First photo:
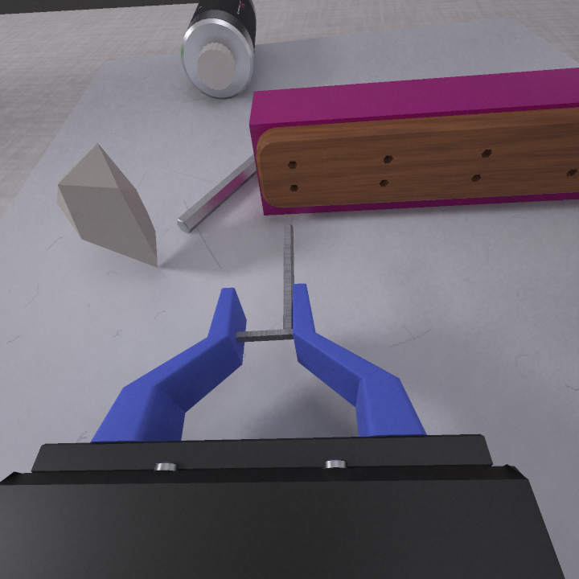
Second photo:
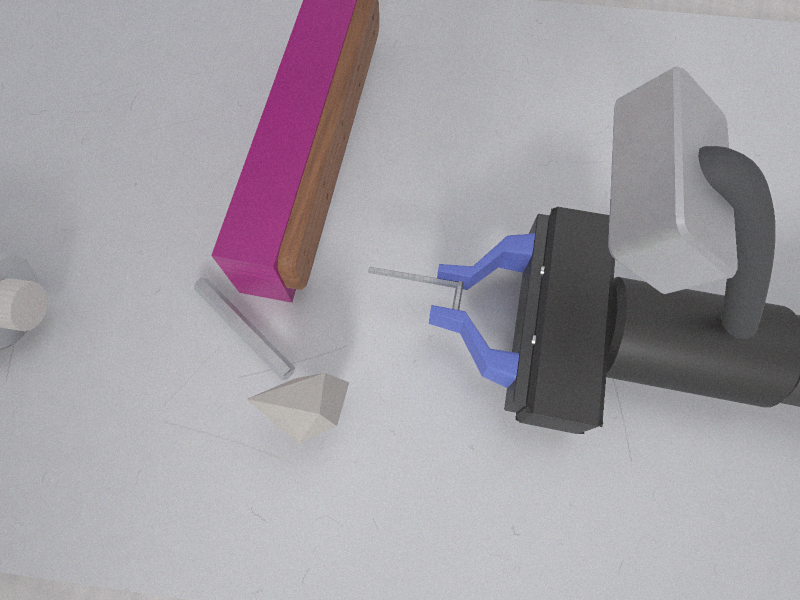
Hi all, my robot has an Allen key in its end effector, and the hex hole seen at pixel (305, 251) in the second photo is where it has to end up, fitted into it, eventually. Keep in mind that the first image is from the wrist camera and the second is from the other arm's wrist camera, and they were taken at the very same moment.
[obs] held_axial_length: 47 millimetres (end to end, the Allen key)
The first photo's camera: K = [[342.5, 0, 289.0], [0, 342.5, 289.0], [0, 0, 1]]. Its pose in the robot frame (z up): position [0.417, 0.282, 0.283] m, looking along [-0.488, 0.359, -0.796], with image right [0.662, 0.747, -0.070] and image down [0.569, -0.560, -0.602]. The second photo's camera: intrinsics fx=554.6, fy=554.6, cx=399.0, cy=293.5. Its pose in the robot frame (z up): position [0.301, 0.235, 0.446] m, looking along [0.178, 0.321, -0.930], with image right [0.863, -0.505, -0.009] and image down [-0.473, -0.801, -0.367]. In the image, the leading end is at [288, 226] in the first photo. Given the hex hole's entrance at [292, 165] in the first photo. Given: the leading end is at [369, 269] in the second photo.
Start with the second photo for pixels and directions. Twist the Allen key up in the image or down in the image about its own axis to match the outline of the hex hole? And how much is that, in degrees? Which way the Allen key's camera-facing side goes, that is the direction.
Hard to tell from this view: somewhere between 5.0 degrees up and 26.0 degrees down. I'd look again from closer, or from another side.
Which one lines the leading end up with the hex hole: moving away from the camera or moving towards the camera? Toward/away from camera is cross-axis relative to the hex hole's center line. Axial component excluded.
Towards
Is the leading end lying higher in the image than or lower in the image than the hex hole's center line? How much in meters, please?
Lower, 0.0033 m
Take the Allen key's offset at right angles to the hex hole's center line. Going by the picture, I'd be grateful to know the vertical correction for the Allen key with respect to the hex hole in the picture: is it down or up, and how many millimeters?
Up, 3.3 mm
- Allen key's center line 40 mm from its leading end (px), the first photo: [289, 319]
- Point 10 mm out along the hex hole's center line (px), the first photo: [292, 180]
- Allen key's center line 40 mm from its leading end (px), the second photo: [449, 283]
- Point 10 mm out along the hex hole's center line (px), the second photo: [324, 254]
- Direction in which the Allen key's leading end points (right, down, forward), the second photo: [-0.98, -0.17, 0.08]
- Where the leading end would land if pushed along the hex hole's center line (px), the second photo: [305, 258]
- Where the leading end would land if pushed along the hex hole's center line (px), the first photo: [288, 174]
